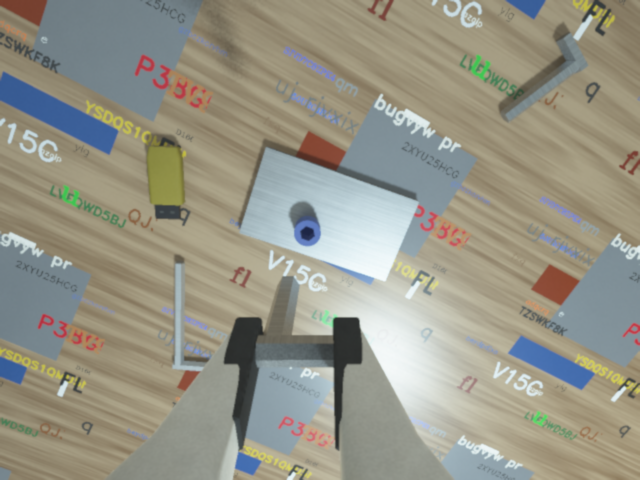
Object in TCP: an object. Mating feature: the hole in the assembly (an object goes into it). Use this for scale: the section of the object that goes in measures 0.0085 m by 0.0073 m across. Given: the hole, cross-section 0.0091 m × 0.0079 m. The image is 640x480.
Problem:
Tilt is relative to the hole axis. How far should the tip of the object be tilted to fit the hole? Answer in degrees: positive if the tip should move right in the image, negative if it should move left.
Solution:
-2.3°

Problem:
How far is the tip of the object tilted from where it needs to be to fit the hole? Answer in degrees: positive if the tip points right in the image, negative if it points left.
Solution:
+2.3°

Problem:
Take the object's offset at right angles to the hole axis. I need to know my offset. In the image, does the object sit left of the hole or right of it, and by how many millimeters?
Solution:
Left of it, 6.9 mm

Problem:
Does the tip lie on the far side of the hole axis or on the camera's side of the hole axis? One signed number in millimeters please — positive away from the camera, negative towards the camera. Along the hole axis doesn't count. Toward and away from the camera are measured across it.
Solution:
-3.1

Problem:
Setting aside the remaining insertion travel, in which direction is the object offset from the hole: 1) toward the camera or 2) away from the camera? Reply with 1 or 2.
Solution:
1

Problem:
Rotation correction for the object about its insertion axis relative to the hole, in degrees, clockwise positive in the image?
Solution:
+20.3

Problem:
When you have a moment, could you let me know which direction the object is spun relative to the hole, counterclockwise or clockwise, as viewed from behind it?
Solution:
Counterclockwise

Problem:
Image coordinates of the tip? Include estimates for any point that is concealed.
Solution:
[288, 284]

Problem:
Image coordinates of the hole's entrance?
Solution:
[307, 233]

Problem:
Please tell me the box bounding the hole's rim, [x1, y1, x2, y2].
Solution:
[300, 226, 314, 240]

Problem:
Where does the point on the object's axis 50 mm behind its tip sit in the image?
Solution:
[271, 359]

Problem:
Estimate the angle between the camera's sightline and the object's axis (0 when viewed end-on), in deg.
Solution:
23.5°

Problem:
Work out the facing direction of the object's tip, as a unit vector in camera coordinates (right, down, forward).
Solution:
[0.02, -0.29, 0.96]

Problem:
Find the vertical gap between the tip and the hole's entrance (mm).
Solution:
81.3 mm

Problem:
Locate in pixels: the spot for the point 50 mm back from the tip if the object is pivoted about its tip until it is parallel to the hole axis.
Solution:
[279, 360]

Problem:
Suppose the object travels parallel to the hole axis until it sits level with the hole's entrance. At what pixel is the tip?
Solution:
[295, 227]

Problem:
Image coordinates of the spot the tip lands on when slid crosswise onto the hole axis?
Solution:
[306, 293]
